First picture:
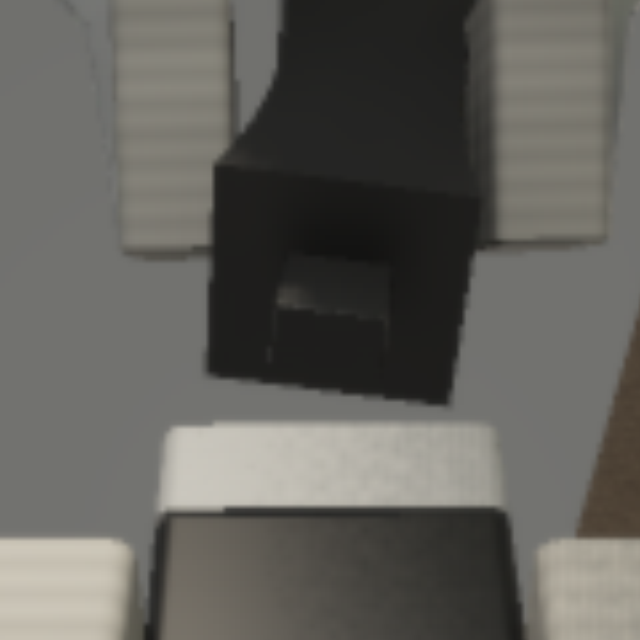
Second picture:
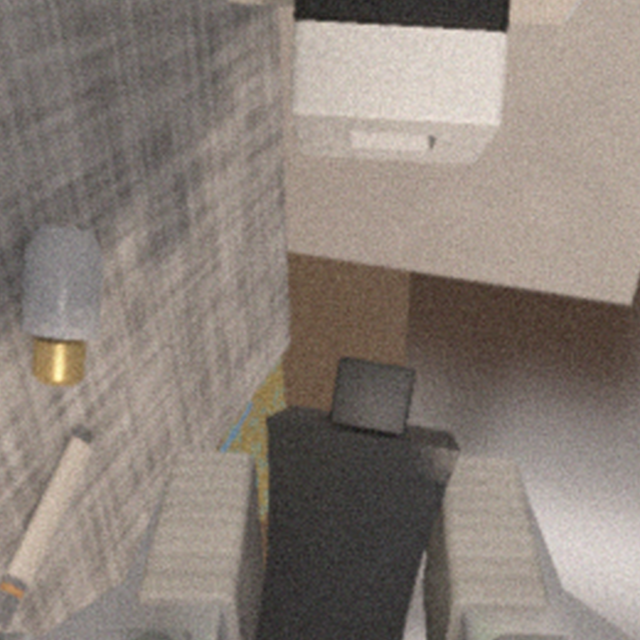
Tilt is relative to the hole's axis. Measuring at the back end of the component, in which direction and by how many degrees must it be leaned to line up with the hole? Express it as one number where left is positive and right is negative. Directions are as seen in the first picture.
+6°
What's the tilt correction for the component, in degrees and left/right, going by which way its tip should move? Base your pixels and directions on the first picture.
6° right
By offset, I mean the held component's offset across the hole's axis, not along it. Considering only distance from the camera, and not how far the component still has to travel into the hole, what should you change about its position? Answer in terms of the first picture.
Move it closer to the camera
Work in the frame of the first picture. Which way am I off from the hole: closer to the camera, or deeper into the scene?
Deeper into the scene.
